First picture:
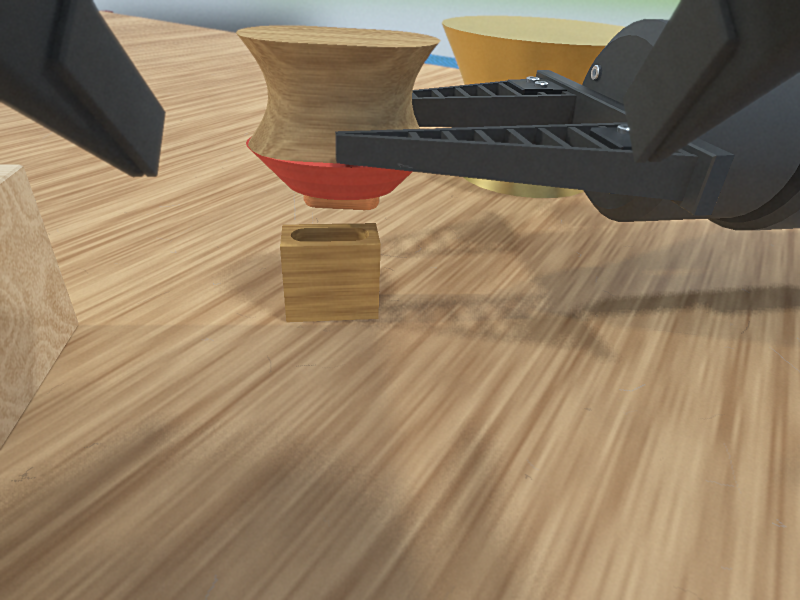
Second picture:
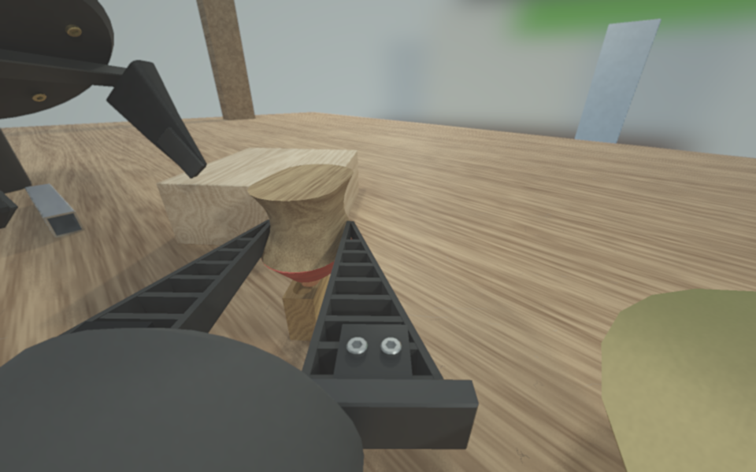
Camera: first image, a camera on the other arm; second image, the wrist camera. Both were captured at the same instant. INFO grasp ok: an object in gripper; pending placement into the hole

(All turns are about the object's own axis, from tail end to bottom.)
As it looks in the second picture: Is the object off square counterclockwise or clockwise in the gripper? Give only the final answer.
clockwise
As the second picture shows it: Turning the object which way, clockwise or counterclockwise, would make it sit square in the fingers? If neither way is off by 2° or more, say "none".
counterclockwise
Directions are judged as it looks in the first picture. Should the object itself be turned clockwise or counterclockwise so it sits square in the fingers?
counterclockwise
